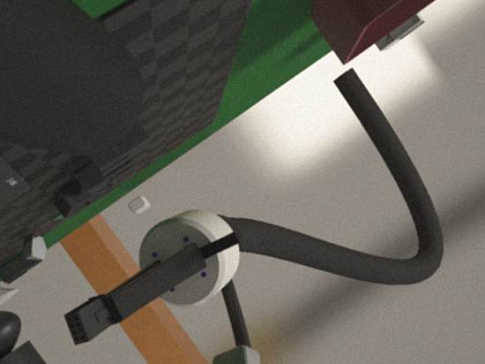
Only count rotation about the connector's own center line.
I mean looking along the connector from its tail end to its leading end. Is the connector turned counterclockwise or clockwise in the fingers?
Counterclockwise
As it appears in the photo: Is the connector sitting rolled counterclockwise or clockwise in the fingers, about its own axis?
Clockwise
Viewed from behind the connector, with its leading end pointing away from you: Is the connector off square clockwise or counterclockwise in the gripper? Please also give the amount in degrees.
Counterclockwise, 8 deg
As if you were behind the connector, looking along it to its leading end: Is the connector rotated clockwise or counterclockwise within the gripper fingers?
Counterclockwise
